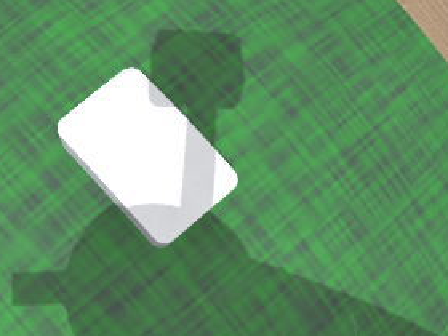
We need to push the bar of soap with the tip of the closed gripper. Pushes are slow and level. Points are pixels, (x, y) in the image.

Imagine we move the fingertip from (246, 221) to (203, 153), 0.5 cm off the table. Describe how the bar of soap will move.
It slides, and turns counterclockwise by about 25° (seen from above).

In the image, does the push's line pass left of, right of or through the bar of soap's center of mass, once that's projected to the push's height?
Right of it

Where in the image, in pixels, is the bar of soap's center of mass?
(146, 157)
